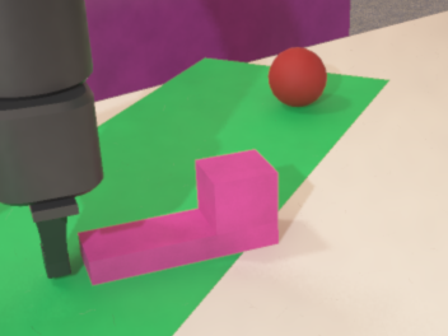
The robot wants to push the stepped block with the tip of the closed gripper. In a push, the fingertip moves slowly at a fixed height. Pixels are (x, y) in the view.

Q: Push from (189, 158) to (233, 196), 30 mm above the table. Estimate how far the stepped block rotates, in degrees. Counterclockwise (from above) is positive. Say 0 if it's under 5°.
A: -24
